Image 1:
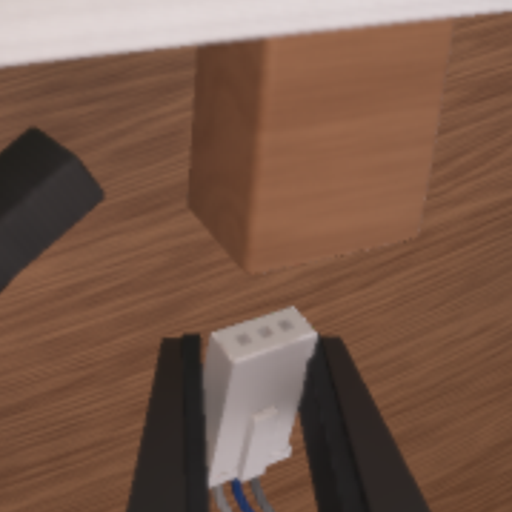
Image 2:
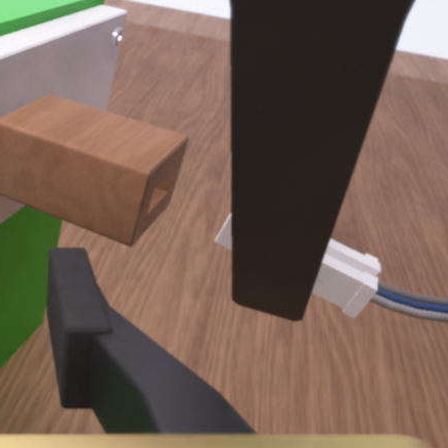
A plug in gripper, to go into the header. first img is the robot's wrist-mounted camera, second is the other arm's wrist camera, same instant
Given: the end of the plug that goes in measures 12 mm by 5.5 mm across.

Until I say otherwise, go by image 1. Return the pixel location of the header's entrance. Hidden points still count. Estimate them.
(302, 222)

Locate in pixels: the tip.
(264, 332)

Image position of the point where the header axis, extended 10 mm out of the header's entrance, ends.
(293, 293)

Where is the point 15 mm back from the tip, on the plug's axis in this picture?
(246, 411)

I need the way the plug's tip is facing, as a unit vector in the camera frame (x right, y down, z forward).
[0.09, -0.84, -0.53]

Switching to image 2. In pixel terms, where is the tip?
(228, 217)

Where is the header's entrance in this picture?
(161, 190)

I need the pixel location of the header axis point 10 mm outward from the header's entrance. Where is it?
(211, 207)

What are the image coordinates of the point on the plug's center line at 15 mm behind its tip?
(309, 258)

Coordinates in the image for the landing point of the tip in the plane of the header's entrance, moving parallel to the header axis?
(155, 192)

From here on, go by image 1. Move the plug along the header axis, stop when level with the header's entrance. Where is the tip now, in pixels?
(276, 234)

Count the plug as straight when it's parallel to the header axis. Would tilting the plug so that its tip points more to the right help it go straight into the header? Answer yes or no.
no

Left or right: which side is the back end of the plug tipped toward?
Left

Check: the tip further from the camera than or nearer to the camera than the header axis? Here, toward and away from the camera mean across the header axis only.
Nearer

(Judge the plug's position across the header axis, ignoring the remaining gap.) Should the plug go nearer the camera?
No

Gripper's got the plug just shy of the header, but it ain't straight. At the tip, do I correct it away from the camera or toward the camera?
Away

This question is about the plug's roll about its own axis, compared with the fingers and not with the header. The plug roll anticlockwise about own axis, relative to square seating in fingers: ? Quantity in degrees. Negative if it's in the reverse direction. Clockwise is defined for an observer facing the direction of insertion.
-27.6

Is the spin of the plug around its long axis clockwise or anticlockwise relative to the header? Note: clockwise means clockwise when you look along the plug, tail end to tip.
Clockwise

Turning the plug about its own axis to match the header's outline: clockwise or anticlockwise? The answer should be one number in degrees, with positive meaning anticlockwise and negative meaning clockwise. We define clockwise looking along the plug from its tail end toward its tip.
+5.4
